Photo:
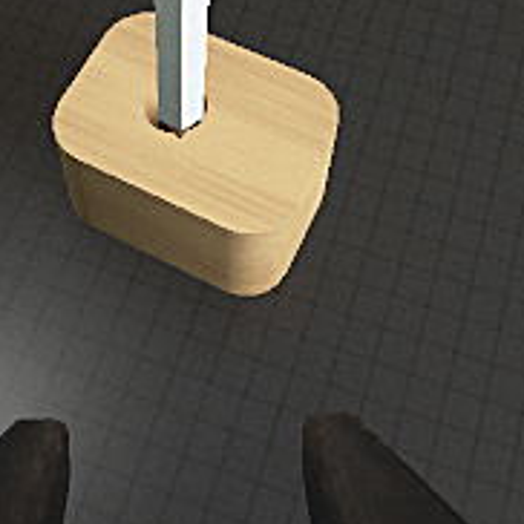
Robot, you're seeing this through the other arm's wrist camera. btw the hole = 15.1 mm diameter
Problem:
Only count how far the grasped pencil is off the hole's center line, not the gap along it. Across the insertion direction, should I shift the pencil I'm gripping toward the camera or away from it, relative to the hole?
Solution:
I should shift it away from the camera.
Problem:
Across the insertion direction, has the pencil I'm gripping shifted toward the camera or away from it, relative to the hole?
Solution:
It has shifted toward the camera.
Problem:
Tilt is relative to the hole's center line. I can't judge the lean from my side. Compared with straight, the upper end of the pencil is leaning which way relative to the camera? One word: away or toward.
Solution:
toward
